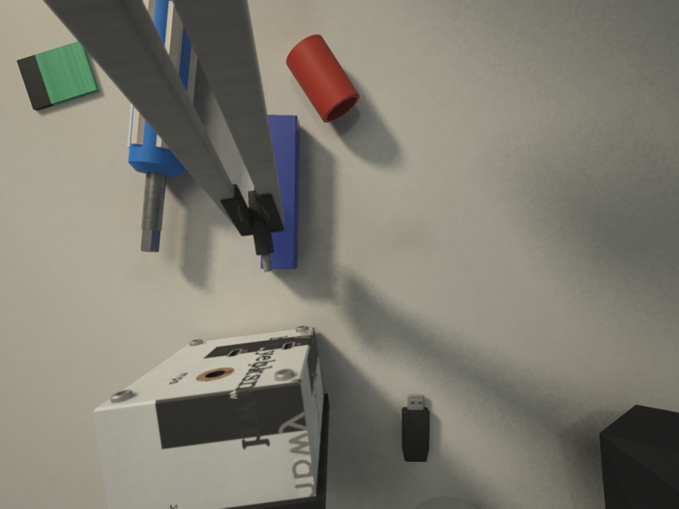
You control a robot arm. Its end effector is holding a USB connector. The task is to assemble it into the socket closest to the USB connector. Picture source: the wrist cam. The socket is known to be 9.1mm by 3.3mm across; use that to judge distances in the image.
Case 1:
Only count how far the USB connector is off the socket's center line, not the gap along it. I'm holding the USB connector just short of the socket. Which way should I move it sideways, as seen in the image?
Right.
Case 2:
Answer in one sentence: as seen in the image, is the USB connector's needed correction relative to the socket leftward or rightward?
Its needed correction is rightward.
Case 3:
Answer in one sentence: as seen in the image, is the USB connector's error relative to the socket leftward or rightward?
Its error is leftward.
